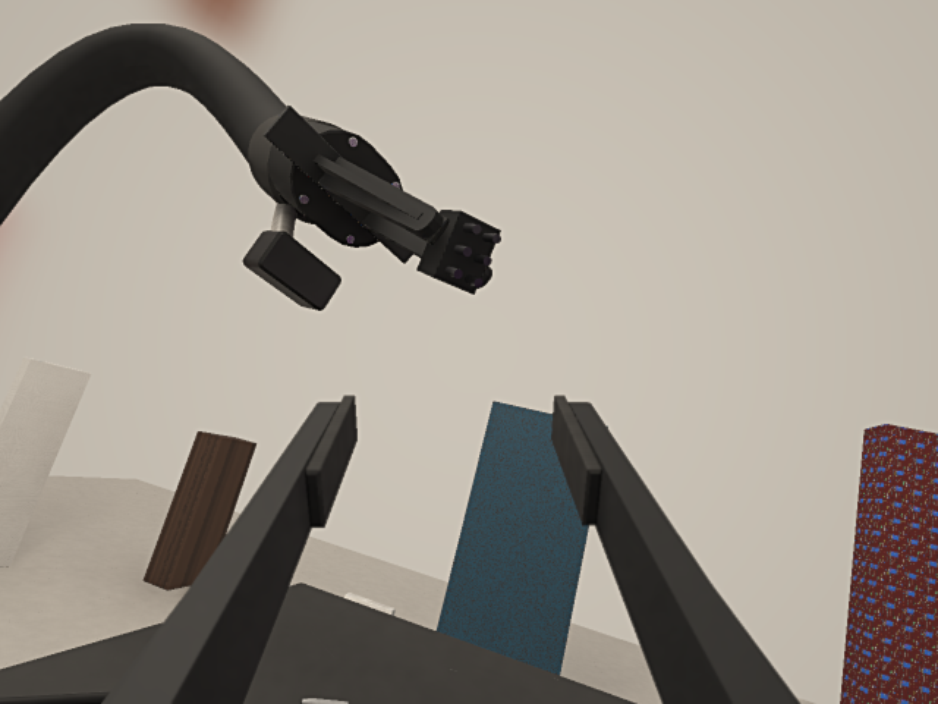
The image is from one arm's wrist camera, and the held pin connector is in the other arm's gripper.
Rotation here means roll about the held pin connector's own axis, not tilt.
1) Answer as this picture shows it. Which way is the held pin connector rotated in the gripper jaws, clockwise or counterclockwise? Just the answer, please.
counterclockwise

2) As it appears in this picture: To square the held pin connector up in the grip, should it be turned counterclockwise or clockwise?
clockwise

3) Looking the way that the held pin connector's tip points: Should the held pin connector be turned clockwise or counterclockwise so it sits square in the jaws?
counterclockwise

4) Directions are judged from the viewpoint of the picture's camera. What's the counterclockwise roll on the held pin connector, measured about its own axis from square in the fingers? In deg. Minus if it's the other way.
18
